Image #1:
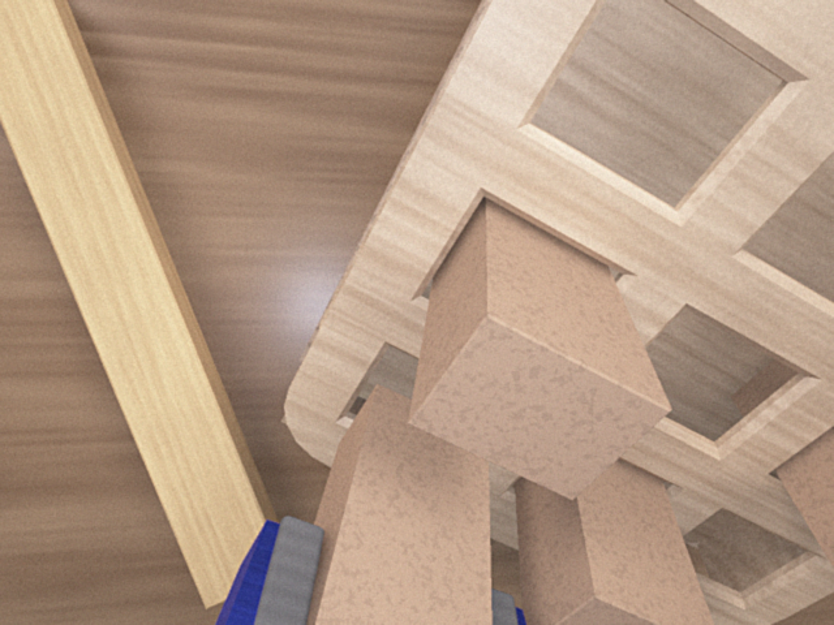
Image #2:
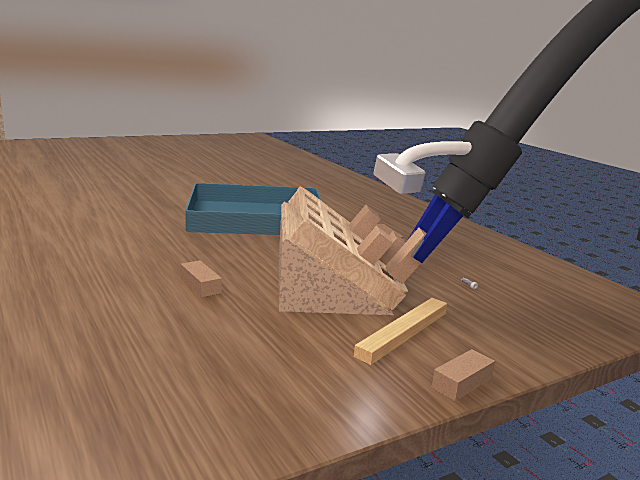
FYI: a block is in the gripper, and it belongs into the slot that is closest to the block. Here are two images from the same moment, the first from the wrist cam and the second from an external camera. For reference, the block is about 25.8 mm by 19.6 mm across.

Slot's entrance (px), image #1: (425, 415)
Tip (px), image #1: (411, 439)
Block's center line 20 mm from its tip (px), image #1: (400, 517)
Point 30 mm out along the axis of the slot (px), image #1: (408, 540)
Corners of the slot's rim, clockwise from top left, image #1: (388, 349), (511, 410), (457, 473), (343, 420)
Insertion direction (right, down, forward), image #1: [0.10, -0.52, 0.85]
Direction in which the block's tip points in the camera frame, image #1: [0.10, -0.51, 0.85]
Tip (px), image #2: (393, 275)
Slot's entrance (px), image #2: (388, 273)
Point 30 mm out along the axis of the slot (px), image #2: (406, 253)
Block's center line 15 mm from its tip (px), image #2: (402, 265)
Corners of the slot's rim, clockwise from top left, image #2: (379, 263), (393, 273), (398, 283), (383, 272)
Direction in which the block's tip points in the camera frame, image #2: [-0.62, 0.75, 0.24]
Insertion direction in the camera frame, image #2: [-0.62, 0.74, 0.24]
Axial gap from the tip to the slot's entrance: 2 mm
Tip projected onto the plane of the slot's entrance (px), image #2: (392, 276)
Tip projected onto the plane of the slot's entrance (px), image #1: (412, 433)

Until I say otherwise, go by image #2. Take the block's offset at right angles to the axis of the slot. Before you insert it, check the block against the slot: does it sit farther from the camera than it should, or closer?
Farther

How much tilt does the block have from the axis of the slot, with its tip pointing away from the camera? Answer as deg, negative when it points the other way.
0

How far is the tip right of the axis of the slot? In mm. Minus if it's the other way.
5

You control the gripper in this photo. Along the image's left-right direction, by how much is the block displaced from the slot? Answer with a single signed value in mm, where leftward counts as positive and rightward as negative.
-5 mm

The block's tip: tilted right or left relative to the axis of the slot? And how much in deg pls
0°

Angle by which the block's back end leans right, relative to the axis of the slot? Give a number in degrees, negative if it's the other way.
0
